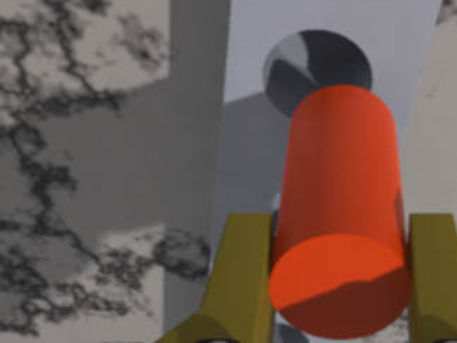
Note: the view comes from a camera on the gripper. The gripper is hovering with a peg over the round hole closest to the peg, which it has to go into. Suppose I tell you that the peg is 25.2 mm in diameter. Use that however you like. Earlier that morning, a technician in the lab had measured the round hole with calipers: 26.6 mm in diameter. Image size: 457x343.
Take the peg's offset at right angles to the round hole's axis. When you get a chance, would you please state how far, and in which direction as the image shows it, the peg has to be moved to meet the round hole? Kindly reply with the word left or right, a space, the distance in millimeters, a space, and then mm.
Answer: left 6.7 mm

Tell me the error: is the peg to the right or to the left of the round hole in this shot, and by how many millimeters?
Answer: To the right, 6.7 millimeters

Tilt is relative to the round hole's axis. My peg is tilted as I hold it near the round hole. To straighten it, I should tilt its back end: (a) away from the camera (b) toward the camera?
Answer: a

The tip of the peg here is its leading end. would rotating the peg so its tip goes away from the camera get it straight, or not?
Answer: no

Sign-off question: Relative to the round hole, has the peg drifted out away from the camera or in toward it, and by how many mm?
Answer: Out away from the camera, 8.2 mm

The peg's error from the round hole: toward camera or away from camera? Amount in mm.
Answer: Away from camera, 8.2 mm.
